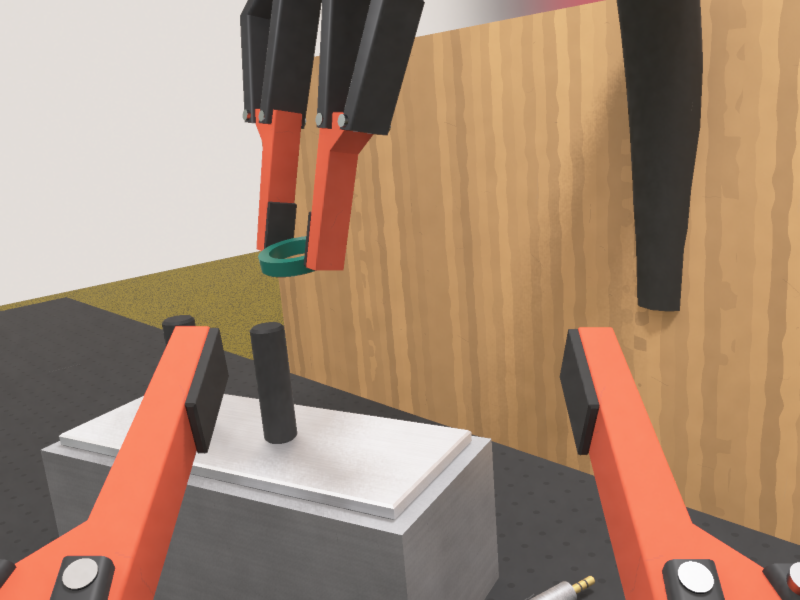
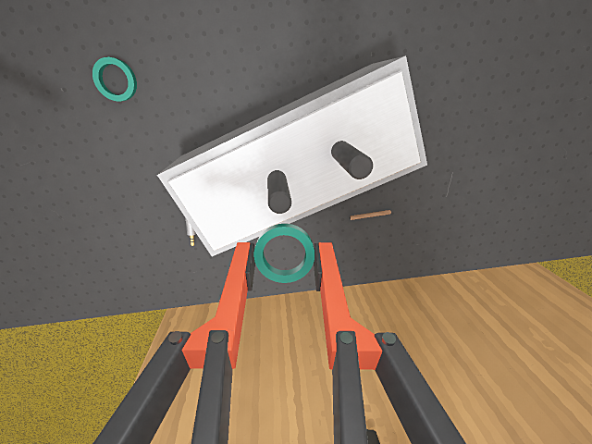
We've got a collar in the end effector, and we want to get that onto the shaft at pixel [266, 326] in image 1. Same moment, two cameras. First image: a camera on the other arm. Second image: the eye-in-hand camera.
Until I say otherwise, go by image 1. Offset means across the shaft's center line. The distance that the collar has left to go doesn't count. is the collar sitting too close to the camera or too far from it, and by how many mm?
too far from the camera, 10 mm

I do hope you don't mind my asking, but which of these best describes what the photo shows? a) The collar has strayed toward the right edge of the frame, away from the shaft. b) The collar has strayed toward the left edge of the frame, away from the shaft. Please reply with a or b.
a

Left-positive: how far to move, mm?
16 mm

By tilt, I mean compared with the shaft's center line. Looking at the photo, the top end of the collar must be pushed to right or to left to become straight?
right

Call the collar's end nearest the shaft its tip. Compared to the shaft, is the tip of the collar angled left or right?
Right.

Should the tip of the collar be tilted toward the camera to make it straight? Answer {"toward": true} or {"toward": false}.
{"toward": true}

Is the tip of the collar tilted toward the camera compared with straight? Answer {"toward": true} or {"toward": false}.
{"toward": false}

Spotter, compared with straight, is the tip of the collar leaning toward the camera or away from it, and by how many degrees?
Away from the camera, 8°
